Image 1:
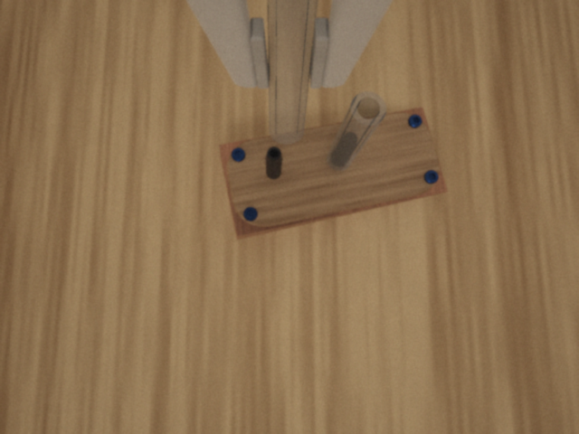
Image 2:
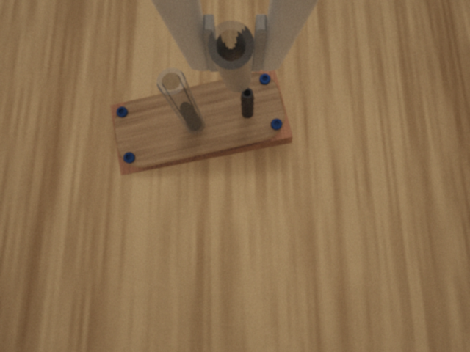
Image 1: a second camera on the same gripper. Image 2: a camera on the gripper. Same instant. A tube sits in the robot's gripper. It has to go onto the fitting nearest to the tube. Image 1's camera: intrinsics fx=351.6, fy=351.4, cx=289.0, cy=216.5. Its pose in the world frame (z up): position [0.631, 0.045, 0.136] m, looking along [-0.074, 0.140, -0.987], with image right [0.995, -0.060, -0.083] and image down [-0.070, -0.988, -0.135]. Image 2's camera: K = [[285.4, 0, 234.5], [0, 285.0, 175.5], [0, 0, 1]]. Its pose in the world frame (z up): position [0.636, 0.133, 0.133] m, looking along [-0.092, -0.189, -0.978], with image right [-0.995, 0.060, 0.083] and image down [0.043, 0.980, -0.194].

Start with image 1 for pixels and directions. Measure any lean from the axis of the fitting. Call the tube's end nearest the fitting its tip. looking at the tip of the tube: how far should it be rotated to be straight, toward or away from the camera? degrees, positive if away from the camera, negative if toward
+19°

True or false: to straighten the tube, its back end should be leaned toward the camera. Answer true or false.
true

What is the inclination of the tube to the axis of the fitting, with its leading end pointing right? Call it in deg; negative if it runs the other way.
2

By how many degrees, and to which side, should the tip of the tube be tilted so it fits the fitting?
2° to the left

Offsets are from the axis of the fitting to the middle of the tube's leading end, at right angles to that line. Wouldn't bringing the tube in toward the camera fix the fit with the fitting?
Yes

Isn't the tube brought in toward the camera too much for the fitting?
No
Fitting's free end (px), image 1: x=274, y=153
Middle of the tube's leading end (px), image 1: x=286, y=131
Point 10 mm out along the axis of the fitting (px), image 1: x=274, y=141
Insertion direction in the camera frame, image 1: [-0.05, 0.16, 0.99]
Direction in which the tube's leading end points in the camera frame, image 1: [-0.04, 0.48, 0.88]
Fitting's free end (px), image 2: x=247, y=92
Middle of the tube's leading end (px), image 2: x=237, y=78
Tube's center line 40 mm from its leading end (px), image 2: x=231, y=45
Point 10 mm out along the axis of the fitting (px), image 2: x=246, y=80
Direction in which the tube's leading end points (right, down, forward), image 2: [0.04, -0.17, 0.98]
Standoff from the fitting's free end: 13.8 mm
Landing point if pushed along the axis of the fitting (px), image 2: x=238, y=96
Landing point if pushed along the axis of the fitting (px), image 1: x=284, y=149
